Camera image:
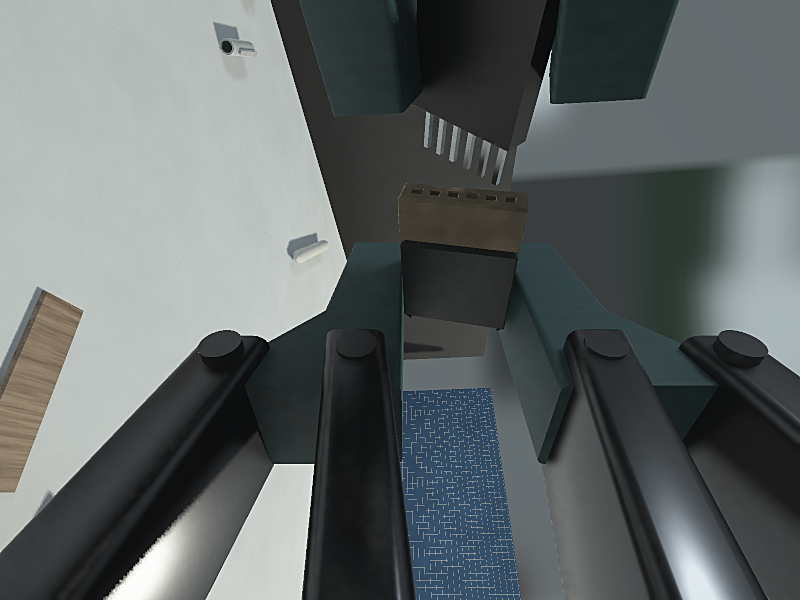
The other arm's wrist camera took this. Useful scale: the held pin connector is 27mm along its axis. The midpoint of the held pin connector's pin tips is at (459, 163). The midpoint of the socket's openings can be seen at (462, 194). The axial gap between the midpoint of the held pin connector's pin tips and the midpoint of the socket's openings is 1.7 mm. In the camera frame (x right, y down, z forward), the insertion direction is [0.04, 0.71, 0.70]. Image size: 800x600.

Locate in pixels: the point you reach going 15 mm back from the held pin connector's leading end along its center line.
(478, 43)
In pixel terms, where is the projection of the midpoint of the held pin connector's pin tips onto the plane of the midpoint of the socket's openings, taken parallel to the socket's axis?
(458, 175)
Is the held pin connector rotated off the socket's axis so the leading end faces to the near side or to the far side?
Far side
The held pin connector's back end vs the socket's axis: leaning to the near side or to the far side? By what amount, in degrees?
Near side, 5°
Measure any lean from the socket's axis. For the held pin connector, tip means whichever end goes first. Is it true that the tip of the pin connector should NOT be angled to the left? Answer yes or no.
yes
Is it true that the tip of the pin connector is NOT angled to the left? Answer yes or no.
no
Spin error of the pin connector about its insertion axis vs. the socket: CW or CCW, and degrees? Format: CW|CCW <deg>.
CW 32
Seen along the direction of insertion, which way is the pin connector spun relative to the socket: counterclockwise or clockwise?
It's spun clockwise.
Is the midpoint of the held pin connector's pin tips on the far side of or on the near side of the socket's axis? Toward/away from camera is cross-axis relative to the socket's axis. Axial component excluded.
Far side
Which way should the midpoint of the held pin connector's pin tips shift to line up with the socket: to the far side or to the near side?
Near side
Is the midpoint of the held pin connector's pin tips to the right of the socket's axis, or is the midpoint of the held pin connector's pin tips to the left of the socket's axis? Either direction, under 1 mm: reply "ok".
ok
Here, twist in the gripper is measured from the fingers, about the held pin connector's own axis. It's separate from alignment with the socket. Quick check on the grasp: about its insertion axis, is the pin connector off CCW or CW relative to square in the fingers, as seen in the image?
CW
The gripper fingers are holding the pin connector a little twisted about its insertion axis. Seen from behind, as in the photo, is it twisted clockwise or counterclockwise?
Clockwise
